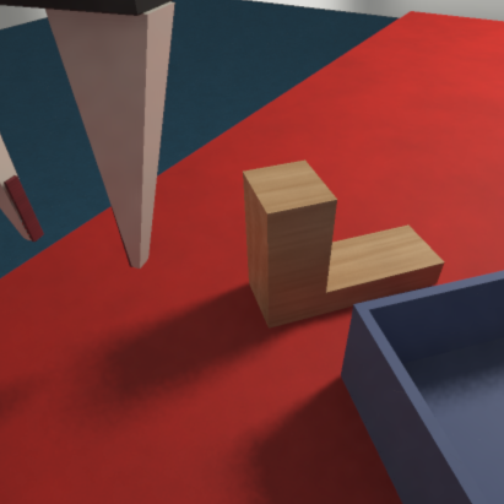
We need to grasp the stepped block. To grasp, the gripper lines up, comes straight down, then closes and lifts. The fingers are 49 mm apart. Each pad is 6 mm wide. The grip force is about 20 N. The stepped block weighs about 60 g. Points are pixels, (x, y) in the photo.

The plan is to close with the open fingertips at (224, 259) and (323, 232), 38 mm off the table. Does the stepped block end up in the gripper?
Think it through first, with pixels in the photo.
Way in: clear.
The fingers overlap it by 29 mm from their tips.
Width at the pads: 29 mm
Once gripped, the pads press on it head-on.
Weight: about 60 g
Center of mass: (316, 254), 15 mm horizontally from the middle of where it's gripped
The pads can hold that.
Answer: Yes.
